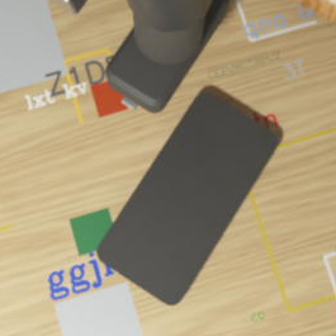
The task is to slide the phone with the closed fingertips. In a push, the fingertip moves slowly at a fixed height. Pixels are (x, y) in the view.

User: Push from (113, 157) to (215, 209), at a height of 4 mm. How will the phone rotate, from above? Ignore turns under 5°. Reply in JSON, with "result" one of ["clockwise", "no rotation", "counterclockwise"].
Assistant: {"result": "no rotation"}
